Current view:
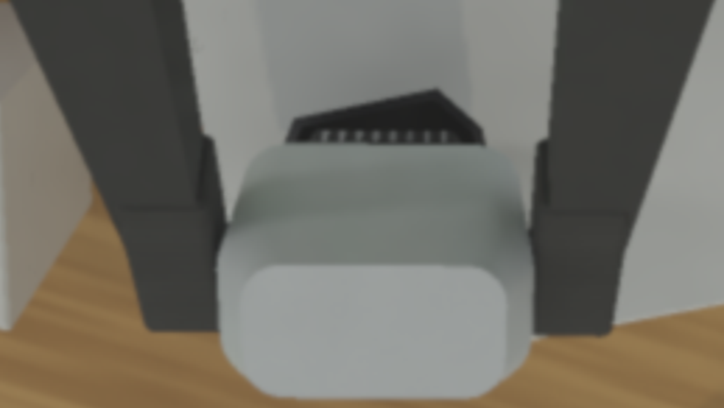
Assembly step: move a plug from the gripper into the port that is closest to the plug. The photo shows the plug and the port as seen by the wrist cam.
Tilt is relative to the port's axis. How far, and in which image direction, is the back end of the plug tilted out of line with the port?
2° to the right
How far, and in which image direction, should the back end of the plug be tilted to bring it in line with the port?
2° to the left
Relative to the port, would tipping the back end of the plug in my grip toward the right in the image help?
No
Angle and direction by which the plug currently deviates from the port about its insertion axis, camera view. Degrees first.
13° clockwise
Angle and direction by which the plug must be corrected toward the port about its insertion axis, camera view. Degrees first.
13° counterclockwise
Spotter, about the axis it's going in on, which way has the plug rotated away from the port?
Clockwise
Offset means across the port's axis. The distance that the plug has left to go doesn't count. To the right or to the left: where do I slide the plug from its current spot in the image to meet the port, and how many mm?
To the left, 0.8 mm
